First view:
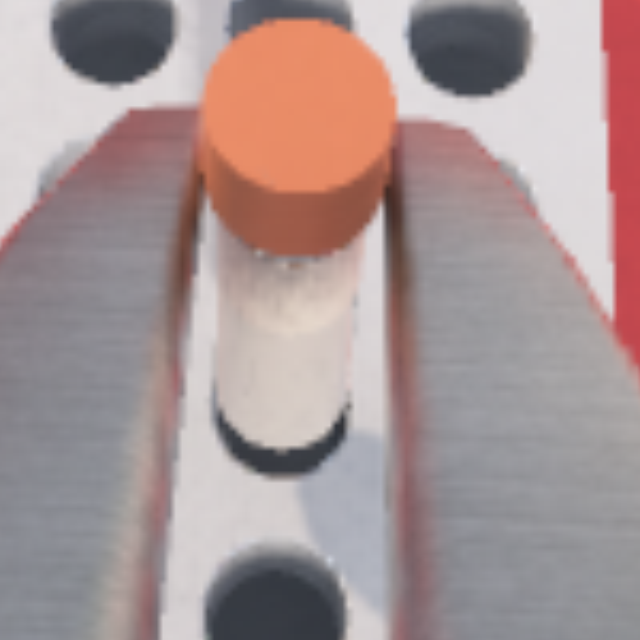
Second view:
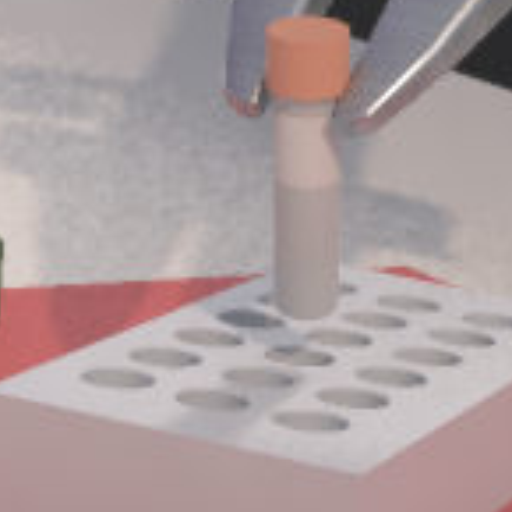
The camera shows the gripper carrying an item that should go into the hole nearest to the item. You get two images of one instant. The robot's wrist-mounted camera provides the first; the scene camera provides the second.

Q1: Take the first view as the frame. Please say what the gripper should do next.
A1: Swing the item's upper end 11.7 deg toward the bottom of the picture, pivoting on its leading end. Then slide it straight in.
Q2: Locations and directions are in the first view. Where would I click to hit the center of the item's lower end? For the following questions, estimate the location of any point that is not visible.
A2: (281, 388)
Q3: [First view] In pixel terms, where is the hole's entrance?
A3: (282, 403)
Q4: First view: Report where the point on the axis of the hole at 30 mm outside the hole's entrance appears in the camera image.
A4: (287, 324)
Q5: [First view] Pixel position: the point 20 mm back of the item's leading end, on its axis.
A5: (288, 278)
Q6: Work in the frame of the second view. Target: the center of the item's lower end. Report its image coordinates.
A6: (305, 307)
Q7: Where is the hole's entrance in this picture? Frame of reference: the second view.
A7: (299, 356)
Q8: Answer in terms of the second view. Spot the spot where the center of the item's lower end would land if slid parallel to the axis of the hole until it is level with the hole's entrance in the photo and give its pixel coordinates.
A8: (300, 356)
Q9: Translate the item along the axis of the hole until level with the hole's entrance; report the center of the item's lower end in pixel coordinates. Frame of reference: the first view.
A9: (280, 407)
